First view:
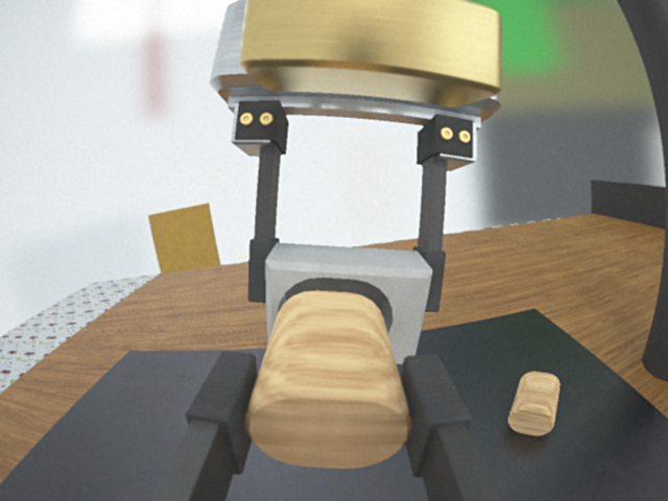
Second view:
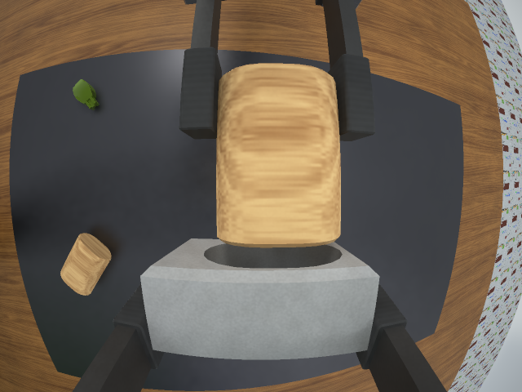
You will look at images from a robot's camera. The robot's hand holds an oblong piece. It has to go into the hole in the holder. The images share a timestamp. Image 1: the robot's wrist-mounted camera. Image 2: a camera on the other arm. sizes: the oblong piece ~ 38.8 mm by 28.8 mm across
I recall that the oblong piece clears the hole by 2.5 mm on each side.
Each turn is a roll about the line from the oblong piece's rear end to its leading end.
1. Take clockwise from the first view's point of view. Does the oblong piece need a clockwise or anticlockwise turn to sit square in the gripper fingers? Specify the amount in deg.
2.8° anticlockwise
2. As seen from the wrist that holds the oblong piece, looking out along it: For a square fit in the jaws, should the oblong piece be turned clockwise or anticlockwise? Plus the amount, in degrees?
2.8° anticlockwise
